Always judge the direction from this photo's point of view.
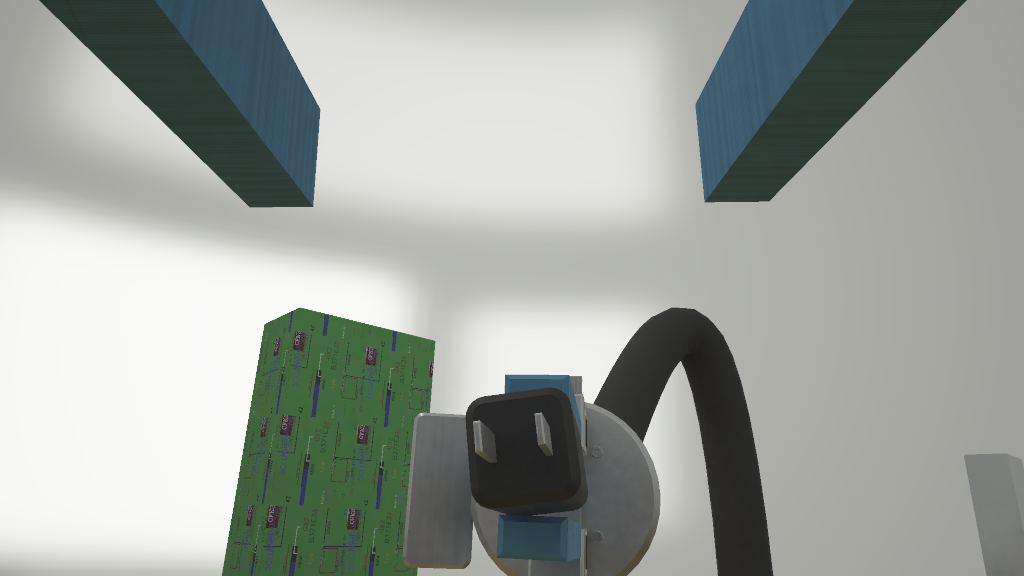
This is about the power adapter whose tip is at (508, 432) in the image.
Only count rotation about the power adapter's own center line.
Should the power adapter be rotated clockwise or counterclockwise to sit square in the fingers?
clockwise
